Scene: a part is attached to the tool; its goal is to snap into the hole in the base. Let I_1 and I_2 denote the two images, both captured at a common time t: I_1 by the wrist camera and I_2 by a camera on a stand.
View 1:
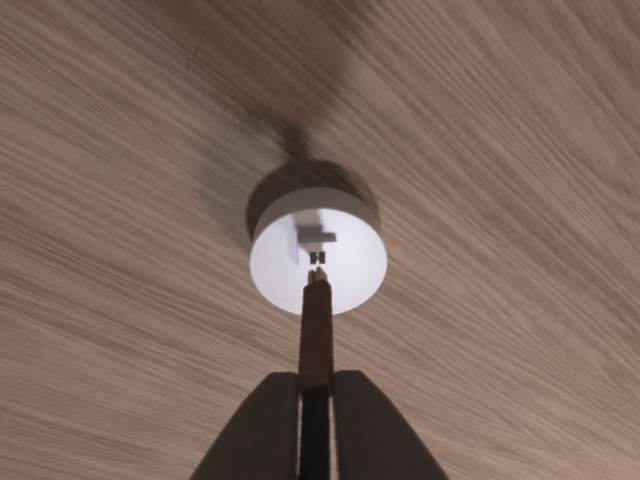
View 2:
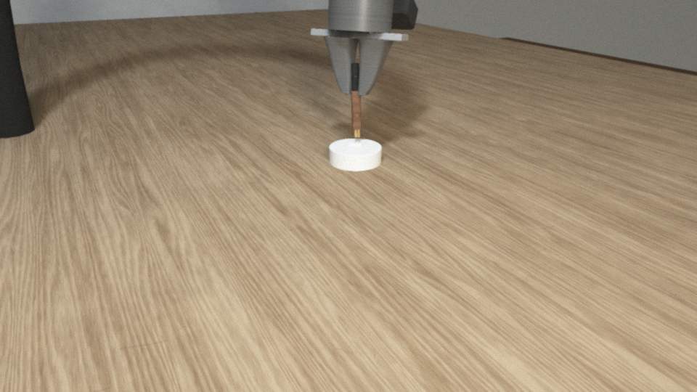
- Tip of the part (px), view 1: (317,271)
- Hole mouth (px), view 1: (317,258)
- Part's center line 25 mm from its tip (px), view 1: (316,327)
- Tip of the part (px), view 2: (357,136)
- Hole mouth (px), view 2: (357,141)
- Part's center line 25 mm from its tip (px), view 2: (356,112)
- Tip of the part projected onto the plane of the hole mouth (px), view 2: (357,141)
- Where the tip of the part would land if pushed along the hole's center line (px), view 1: (317,262)

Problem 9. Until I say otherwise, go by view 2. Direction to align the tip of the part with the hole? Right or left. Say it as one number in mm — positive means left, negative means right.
-0.9

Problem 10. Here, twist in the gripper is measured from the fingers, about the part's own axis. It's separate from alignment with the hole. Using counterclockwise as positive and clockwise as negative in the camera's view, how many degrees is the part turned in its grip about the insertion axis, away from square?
+31°

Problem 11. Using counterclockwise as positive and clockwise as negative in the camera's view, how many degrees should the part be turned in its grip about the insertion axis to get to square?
-31°

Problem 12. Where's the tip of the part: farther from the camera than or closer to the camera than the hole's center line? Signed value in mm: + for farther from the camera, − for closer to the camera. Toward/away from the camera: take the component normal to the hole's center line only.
-1.8

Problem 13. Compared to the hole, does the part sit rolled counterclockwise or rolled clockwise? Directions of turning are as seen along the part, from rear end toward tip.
Counterclockwise
